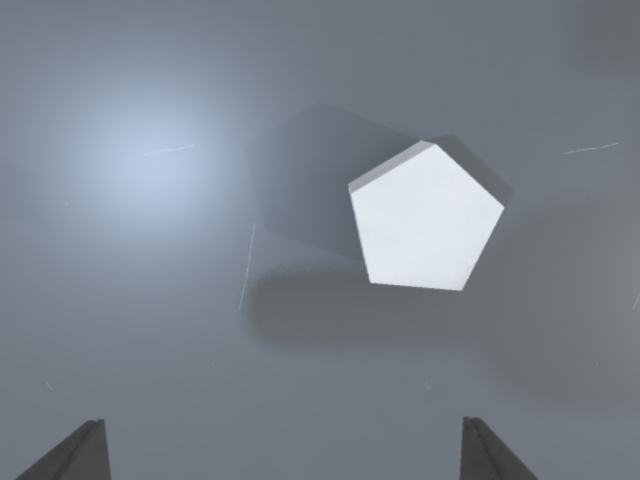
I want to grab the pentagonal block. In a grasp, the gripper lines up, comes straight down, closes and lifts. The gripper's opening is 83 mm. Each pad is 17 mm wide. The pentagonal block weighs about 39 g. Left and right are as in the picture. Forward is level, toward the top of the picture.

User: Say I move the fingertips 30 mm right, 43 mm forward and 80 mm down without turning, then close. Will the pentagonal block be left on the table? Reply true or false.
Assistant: false

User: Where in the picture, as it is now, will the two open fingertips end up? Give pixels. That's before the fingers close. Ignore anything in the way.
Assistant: (265, 213) and (492, 210)

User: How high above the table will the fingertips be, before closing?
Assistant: 8 mm
